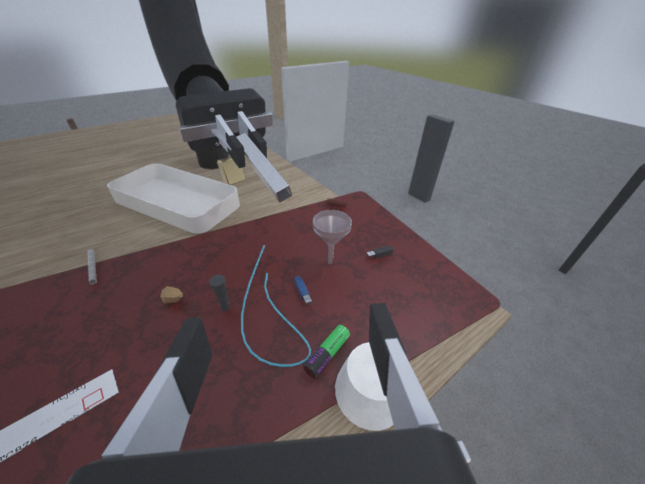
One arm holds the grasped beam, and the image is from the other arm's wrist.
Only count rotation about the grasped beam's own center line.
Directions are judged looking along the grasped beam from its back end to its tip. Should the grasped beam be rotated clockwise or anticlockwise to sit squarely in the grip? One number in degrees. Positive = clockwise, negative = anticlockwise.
-16
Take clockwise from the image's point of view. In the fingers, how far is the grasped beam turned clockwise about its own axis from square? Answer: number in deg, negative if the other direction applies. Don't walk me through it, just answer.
-16
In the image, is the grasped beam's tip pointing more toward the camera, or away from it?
toward
